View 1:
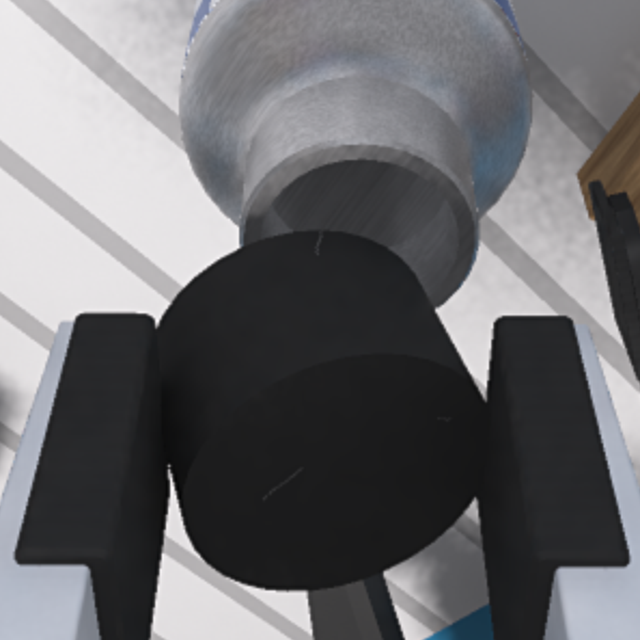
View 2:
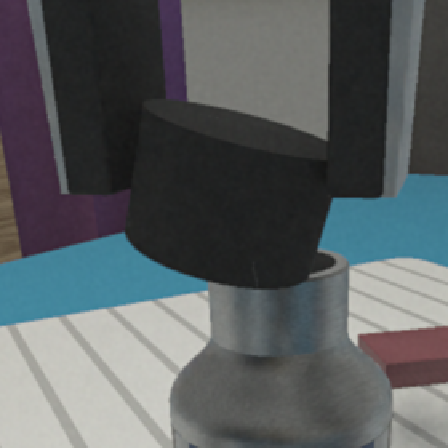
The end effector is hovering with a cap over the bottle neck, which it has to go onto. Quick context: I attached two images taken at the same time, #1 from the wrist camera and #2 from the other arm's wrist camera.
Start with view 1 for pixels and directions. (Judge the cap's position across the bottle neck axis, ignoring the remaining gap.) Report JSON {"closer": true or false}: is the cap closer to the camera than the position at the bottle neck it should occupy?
{"closer": false}

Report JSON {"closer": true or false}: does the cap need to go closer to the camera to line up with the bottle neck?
{"closer": true}

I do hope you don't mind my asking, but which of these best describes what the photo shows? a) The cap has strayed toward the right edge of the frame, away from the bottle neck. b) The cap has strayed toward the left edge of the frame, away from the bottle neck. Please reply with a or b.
b

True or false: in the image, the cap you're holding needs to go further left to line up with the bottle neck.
False

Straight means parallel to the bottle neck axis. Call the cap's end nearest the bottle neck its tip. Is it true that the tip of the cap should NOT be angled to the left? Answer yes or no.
yes
